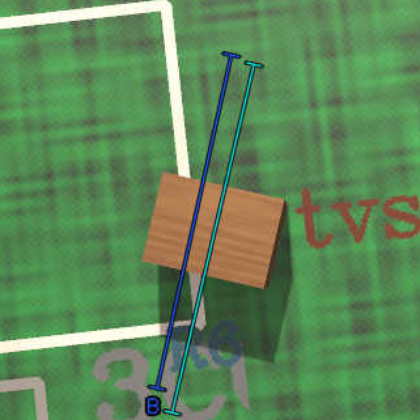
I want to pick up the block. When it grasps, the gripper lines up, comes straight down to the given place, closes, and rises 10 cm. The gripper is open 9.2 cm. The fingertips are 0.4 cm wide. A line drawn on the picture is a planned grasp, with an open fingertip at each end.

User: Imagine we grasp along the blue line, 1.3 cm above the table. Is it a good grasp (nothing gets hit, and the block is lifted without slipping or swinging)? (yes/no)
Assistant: yes
